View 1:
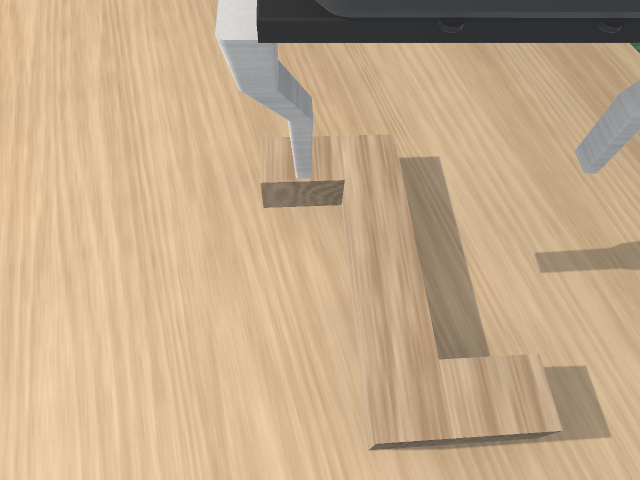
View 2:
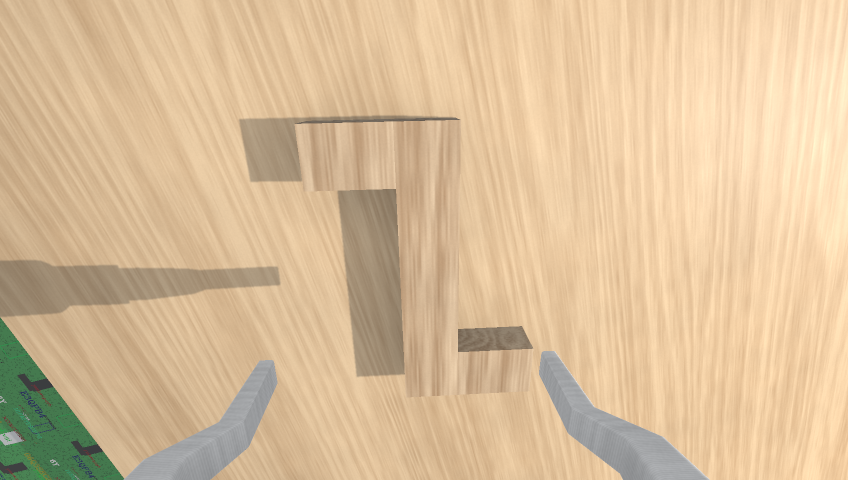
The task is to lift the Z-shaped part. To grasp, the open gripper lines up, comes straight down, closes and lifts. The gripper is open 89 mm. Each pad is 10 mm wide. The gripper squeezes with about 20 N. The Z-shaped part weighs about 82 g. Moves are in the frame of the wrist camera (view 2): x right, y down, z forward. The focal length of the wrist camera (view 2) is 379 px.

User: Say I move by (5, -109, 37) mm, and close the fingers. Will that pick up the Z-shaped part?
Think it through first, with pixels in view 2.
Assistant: Open fingertips: (320, 89) and (524, 89)
Their height above the table: 9 mm
Way in: clear.
Between the pads: nothing. They close 7 mm to the side of it.
Answer: No

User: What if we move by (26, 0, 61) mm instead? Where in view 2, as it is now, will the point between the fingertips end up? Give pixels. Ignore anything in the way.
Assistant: (467, 326)

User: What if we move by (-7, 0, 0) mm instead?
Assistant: (389, 367)
